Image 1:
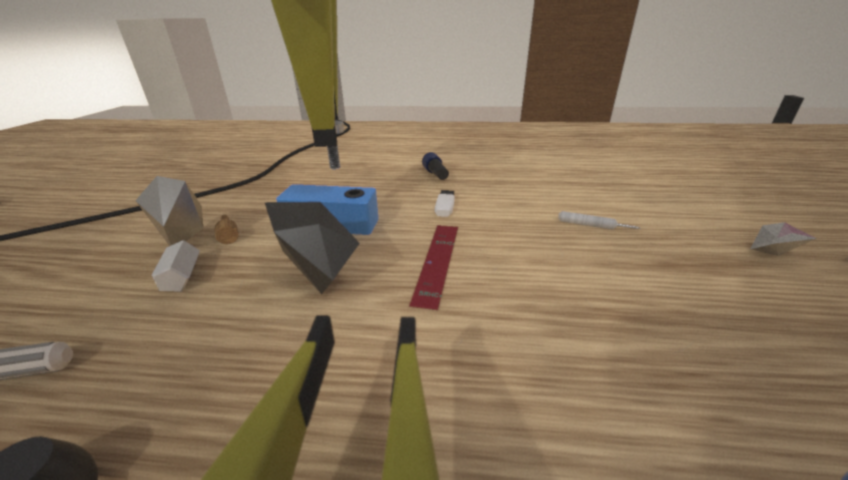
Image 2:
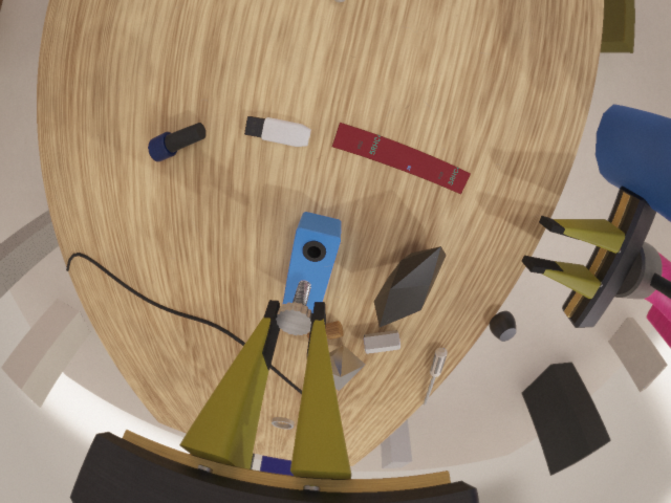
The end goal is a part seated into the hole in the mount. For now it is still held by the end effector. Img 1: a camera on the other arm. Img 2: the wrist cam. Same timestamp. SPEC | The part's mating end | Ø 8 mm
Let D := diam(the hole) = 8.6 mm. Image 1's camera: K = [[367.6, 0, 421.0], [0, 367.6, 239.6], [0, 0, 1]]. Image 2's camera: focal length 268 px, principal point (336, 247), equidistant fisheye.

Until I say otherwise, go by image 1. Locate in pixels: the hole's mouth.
(354, 192)
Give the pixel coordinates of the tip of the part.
(335, 167)
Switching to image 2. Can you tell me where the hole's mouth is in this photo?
(314, 252)
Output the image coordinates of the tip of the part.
(304, 285)
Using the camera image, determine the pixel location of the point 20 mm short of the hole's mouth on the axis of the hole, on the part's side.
(310, 270)
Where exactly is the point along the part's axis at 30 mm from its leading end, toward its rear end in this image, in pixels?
(294, 321)
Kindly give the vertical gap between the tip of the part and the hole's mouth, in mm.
18.3 mm
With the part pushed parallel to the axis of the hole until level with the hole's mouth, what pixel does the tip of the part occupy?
(308, 267)
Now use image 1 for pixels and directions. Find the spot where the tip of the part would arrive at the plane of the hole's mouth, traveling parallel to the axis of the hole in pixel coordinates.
(338, 191)
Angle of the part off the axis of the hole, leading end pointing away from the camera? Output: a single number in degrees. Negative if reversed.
-2.7
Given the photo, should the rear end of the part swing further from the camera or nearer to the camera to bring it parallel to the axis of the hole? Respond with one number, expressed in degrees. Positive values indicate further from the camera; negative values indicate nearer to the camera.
-2.7
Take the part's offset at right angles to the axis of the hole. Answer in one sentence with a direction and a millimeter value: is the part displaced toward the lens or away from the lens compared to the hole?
It is displaced 5.6 mm away from the lens.
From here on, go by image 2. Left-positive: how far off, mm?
1.4 mm
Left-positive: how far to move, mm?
-1.4 mm
